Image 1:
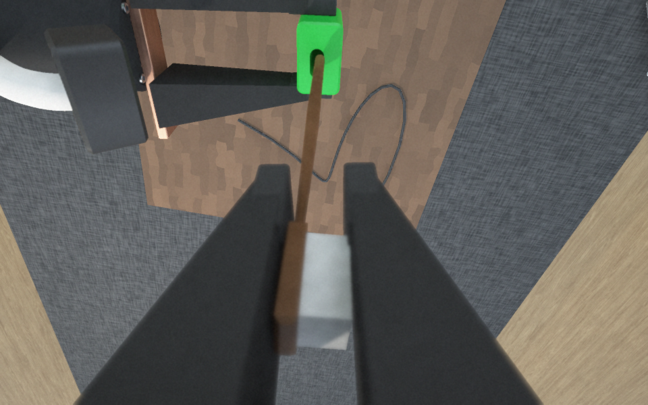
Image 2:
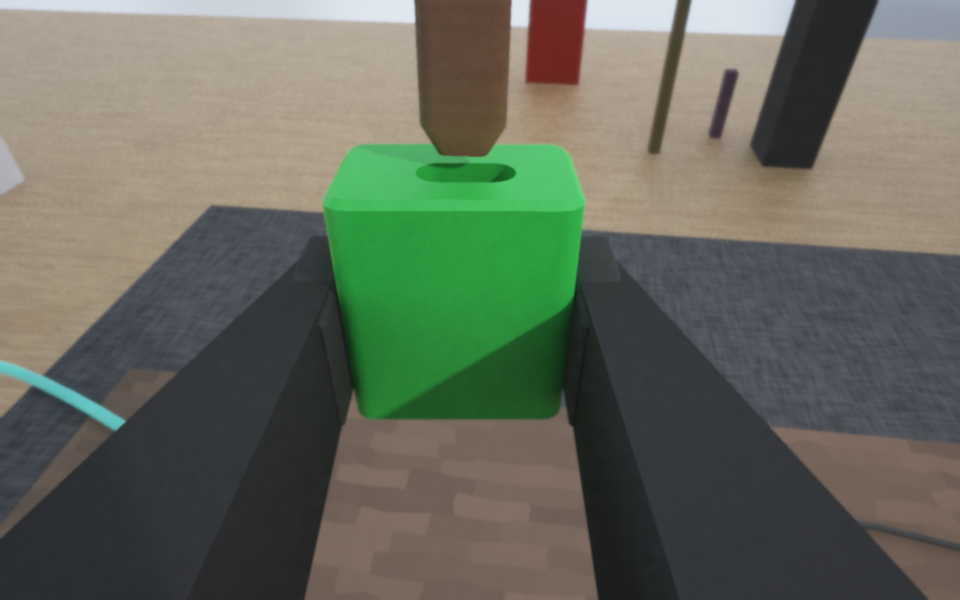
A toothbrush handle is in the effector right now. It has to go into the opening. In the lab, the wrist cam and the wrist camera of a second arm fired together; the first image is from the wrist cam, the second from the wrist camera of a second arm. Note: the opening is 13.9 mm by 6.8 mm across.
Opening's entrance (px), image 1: (316, 63)
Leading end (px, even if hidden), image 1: (319, 64)
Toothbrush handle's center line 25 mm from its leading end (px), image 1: (317, 82)
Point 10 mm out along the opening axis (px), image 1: (316, 70)
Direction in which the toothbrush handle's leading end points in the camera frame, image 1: [0.03, -0.60, 0.80]
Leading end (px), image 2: (463, 152)
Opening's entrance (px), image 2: (465, 172)
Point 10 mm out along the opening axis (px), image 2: (465, 98)
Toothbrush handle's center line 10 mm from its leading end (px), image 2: (463, 77)
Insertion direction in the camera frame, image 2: [0.00, 0.82, 0.58]
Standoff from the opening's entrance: 2.2 mm
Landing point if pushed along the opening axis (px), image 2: (463, 168)
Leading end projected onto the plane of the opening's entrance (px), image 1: (319, 63)
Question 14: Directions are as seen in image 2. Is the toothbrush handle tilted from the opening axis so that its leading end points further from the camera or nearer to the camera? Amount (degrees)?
1° further
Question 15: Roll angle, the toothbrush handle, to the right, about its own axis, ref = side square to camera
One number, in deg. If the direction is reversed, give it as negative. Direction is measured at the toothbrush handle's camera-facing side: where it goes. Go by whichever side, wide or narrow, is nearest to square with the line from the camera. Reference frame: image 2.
-4
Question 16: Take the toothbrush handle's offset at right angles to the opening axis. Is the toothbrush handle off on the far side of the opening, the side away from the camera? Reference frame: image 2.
Yes
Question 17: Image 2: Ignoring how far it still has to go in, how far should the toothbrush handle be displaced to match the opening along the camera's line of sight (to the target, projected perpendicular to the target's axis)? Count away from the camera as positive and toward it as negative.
-1.5 mm
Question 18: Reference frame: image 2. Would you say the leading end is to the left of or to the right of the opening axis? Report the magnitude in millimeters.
0.3 mm left
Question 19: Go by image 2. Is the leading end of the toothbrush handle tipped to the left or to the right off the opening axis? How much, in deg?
1° left
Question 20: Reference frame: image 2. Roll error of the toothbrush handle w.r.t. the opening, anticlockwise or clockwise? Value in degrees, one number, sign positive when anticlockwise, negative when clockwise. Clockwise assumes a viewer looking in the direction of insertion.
-3
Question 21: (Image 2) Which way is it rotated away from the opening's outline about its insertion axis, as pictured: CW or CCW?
CW
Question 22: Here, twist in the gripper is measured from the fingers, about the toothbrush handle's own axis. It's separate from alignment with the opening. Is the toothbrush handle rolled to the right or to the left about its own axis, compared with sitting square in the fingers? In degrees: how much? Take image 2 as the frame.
6° left
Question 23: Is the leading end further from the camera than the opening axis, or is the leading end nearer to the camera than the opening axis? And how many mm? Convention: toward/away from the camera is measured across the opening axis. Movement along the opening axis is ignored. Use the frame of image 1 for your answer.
0.5 mm nearer
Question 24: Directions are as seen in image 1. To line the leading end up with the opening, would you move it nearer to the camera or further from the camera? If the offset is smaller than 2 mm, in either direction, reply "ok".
ok
